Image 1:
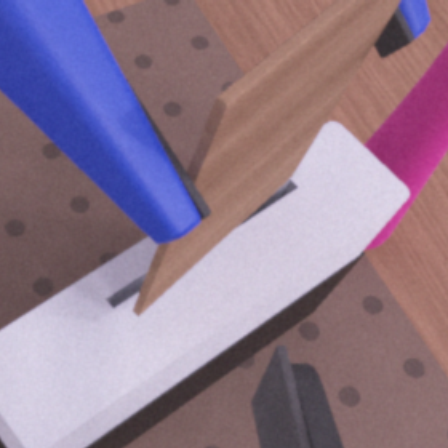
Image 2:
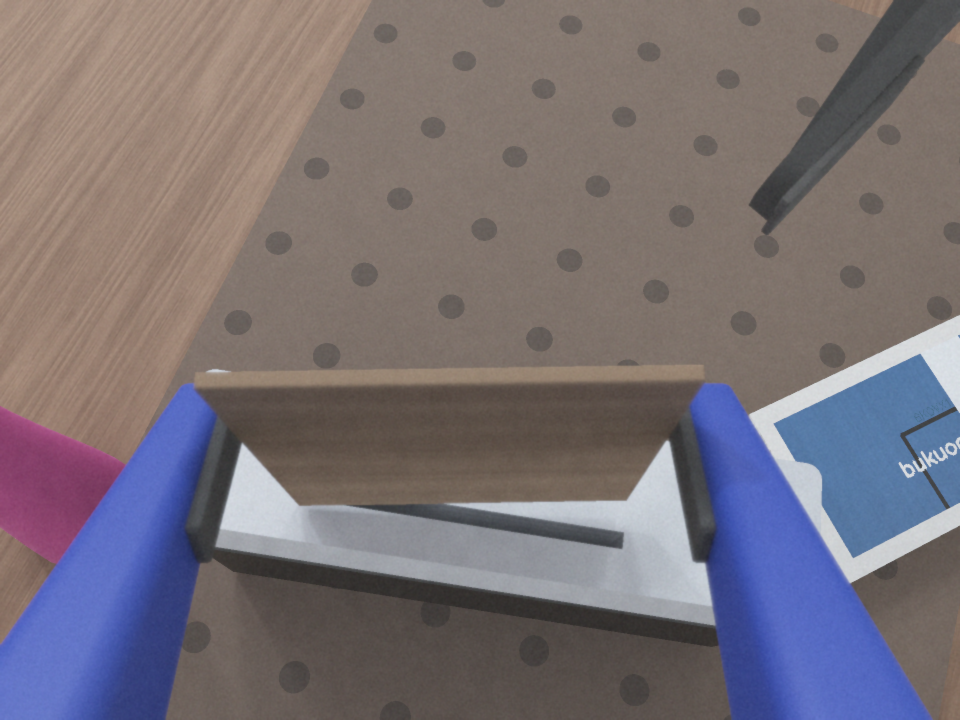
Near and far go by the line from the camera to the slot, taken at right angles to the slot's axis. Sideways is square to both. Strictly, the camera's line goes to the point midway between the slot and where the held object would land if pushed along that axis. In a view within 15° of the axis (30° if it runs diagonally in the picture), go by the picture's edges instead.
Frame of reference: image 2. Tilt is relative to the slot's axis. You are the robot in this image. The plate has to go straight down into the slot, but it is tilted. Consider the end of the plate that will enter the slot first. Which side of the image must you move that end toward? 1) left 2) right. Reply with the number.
1
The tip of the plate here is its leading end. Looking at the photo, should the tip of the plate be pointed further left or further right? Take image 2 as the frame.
It should be pointed further left.
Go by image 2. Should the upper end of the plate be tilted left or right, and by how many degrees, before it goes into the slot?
Right, 3 degrees
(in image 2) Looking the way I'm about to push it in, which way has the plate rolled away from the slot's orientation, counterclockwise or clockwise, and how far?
Counterclockwise, 9°.
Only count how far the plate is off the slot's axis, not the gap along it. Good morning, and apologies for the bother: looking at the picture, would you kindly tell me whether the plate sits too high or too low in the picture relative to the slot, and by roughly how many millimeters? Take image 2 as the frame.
Too high, by 2.5 mm
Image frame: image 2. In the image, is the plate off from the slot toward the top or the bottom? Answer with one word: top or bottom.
top
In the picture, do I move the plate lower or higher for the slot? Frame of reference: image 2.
Move it lower in the picture.
